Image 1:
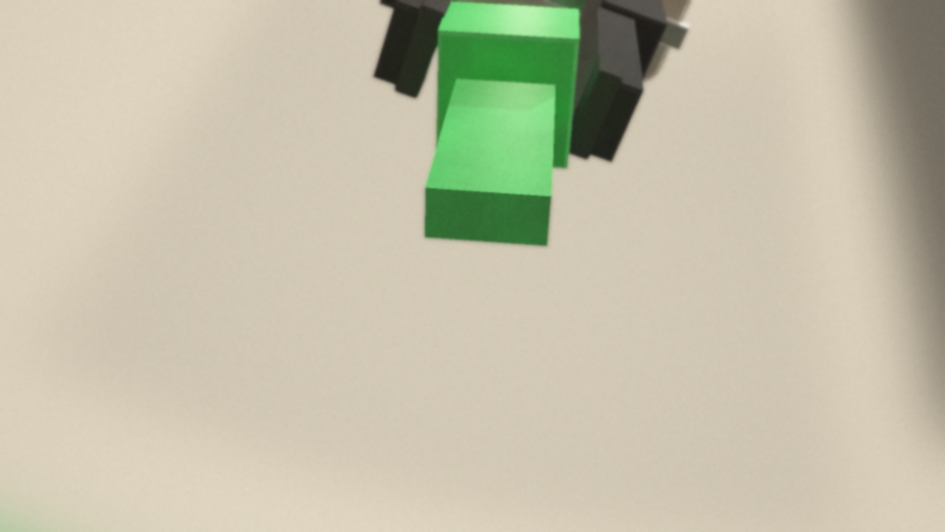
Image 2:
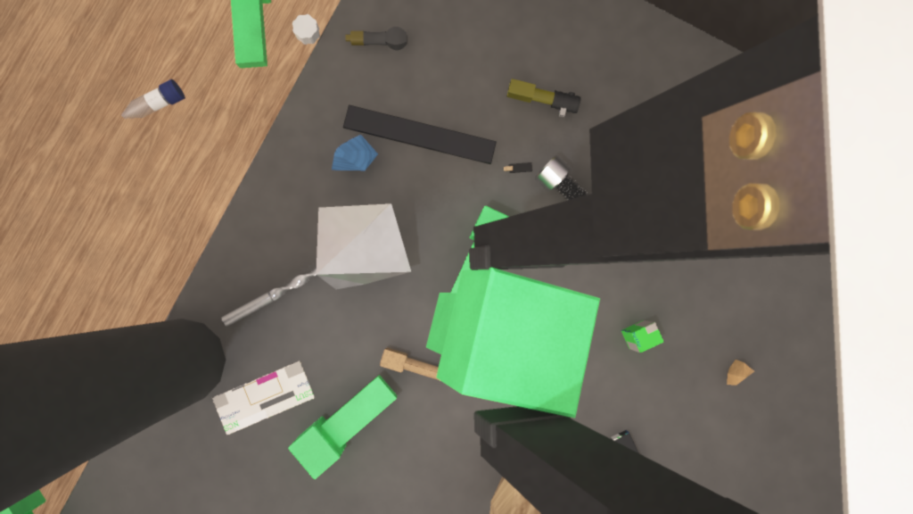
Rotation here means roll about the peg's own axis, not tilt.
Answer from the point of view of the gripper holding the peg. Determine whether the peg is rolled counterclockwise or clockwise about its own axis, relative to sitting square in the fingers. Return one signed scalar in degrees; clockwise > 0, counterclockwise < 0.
16.6
